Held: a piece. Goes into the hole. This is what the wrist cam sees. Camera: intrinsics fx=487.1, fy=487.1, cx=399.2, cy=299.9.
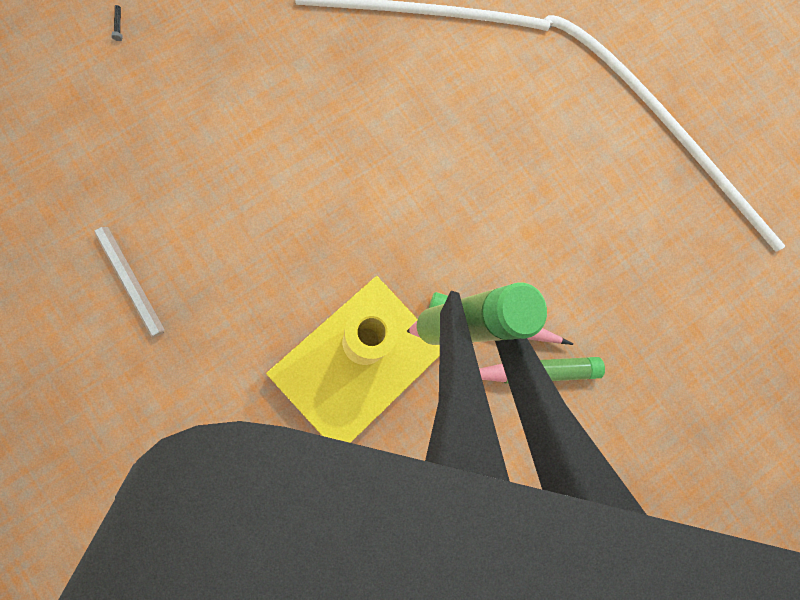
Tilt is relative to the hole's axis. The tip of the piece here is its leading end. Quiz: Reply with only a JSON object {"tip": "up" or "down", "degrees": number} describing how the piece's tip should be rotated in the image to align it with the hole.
{"tip": "down", "degrees": 4}
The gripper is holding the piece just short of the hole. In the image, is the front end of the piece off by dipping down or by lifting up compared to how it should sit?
up
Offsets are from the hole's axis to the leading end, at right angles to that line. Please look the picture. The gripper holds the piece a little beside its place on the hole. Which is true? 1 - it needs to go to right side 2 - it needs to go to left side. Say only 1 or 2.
2
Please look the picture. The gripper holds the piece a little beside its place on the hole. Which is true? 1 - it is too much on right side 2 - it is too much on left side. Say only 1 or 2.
1
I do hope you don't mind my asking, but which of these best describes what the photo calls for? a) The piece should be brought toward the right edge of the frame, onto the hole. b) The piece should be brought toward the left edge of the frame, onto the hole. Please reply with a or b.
b
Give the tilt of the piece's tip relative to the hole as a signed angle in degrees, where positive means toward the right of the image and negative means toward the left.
-8°
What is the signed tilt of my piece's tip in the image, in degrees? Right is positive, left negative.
-8°
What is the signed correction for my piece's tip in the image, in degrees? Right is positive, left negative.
8°
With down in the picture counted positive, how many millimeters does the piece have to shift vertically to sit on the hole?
-5 mm
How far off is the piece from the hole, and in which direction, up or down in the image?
5 mm down
